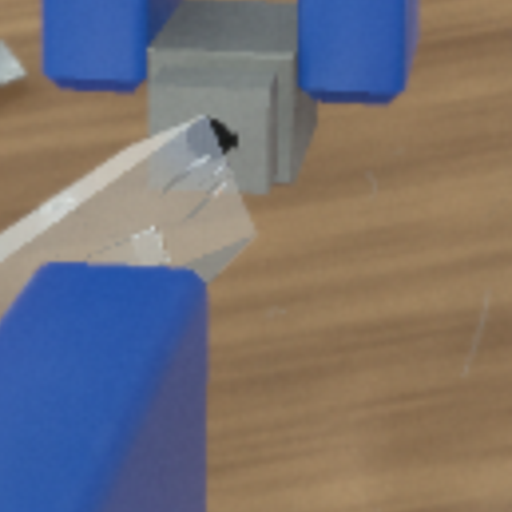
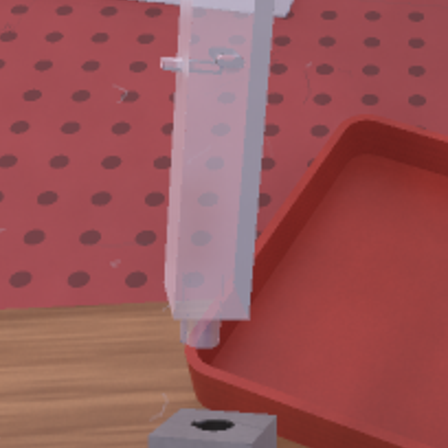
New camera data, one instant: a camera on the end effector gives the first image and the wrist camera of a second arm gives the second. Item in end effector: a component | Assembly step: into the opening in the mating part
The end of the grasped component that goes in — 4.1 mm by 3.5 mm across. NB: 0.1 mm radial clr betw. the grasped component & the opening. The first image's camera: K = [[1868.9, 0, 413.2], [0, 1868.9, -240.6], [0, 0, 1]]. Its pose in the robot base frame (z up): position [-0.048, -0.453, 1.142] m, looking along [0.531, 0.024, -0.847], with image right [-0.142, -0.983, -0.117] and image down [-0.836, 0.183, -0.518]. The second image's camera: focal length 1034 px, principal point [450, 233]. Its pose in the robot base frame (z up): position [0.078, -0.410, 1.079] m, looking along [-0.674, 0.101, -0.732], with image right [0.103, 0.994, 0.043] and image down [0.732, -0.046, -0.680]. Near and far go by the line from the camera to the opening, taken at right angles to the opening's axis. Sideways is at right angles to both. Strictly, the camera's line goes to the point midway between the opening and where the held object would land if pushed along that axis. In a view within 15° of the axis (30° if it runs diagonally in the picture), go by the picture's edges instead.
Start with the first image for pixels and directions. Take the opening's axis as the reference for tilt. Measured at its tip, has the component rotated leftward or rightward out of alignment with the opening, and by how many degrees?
Rightward, 8°

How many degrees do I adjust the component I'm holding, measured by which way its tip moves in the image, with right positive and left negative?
-8°

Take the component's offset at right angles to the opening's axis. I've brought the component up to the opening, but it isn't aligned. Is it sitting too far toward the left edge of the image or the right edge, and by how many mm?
The right edge, 1.4 mm

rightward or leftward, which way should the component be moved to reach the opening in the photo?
leftward

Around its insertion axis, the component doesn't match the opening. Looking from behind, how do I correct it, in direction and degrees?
Clockwise by 26°

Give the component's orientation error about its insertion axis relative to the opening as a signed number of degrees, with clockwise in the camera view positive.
-26°

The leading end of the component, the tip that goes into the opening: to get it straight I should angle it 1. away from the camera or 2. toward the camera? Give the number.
2

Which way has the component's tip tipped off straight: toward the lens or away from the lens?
Away from the lens, by 4°.
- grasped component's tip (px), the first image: [207, 177]
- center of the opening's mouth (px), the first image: [208, 139]
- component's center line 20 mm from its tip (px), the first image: [134, 238]
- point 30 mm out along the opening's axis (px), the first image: [135, 278]
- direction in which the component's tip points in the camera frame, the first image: [0.17, -0.01, 0.99]
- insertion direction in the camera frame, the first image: [0.08, -0.15, 0.99]
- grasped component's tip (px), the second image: [202, 342]
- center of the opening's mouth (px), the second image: [215, 424]
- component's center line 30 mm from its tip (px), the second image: [221, 60]
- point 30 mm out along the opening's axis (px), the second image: [220, 145]
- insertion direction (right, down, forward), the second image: [-0.05, 0.99, 0.13]
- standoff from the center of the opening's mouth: 9.0 mm
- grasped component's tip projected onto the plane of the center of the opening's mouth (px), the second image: [200, 423]
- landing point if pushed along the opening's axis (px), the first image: [226, 140]
